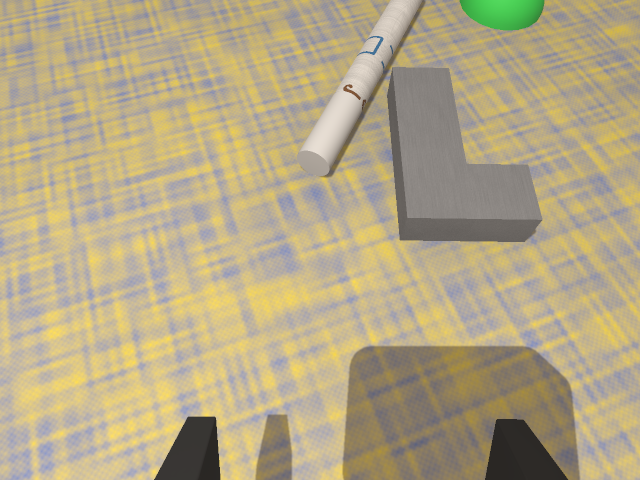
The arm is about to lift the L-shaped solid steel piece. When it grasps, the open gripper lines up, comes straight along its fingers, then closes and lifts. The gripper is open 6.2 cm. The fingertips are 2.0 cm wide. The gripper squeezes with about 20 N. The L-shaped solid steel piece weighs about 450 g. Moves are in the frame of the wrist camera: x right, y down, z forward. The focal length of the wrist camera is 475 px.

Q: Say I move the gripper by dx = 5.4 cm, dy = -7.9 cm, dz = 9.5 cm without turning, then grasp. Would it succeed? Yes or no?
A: Yes
